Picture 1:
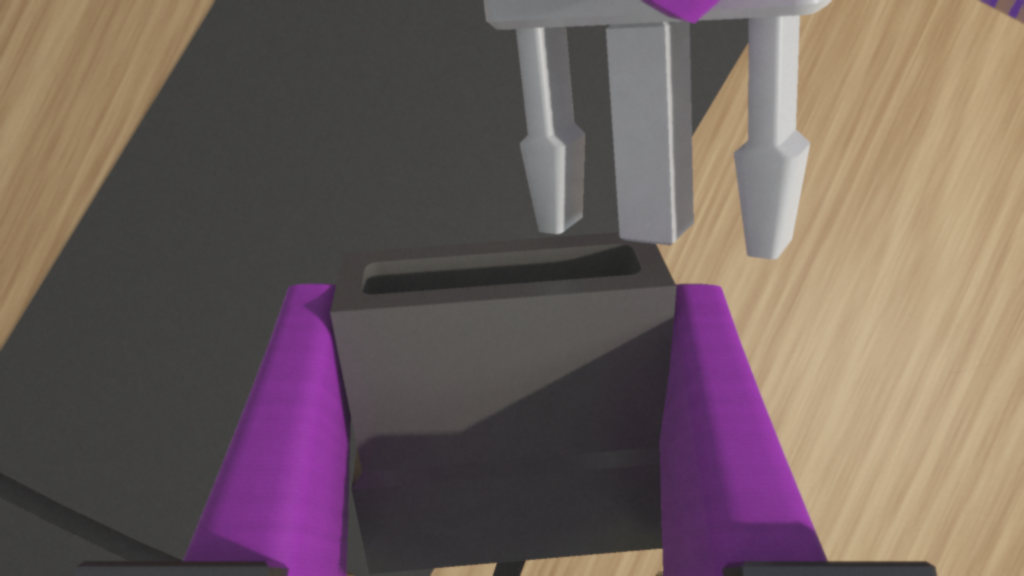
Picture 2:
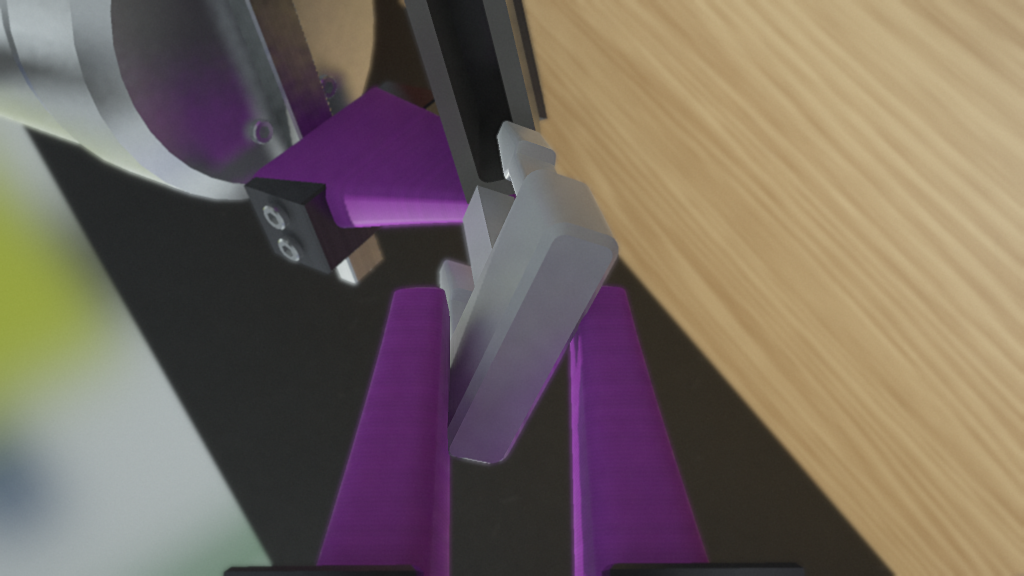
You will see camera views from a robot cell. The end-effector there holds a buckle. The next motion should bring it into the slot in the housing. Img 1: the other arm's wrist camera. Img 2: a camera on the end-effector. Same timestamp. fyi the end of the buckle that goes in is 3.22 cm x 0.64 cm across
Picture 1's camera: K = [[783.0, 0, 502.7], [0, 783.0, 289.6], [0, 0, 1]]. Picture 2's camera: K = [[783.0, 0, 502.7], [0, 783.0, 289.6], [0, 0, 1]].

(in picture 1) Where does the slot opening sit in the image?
(500, 268)

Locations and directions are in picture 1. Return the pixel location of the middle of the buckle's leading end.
(657, 234)

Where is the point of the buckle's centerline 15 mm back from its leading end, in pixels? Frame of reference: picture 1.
(651, 105)

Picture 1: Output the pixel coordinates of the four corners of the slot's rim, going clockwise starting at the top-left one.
(365, 262), (630, 242), (643, 273), (360, 295)

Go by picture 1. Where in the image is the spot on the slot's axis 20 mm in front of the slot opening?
(491, 109)

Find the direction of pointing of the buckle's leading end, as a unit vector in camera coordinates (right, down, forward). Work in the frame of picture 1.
[0.12, 0.90, 0.42]

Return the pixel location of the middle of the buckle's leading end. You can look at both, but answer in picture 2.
(487, 207)

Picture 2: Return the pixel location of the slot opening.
(477, 86)

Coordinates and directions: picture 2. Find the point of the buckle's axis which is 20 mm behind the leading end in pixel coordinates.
(503, 272)

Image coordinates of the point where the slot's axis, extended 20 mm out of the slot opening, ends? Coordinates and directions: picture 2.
(478, 150)

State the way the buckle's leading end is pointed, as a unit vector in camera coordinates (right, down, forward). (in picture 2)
[-0.13, -0.55, 0.83]

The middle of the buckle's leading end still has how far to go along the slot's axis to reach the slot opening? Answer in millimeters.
5 mm

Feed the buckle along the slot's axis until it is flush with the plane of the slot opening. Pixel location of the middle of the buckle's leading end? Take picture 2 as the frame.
(487, 191)

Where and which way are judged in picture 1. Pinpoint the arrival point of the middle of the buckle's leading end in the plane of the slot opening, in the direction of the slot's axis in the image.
(655, 269)

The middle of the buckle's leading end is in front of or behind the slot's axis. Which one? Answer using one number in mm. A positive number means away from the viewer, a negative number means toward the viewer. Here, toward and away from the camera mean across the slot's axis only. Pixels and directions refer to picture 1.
0

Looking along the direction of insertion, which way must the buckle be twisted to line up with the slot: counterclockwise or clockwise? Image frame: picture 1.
counterclockwise

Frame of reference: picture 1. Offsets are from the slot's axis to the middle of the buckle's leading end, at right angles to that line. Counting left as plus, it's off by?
-19 mm

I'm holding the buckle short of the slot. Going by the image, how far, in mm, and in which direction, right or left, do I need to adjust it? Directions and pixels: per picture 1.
19 mm, left

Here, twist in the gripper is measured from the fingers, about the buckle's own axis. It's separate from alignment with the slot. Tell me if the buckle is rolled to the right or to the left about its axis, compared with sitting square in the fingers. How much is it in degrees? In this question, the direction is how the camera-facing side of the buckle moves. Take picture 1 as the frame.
23 deg left

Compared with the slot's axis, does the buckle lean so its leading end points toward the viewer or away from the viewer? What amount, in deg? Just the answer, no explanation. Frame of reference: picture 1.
6 deg toward

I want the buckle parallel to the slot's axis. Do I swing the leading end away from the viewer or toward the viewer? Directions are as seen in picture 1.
away

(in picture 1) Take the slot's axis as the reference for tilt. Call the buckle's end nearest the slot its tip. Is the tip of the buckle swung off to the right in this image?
Yes.
